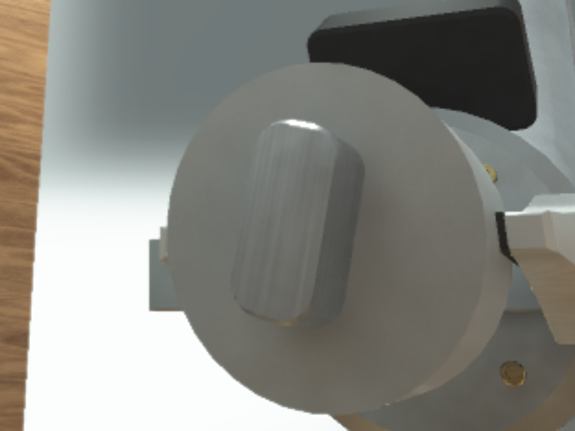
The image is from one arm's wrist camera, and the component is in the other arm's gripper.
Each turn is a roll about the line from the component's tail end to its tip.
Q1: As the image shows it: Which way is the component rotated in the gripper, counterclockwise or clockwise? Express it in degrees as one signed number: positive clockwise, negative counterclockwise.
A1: 15
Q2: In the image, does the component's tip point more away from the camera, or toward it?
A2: toward
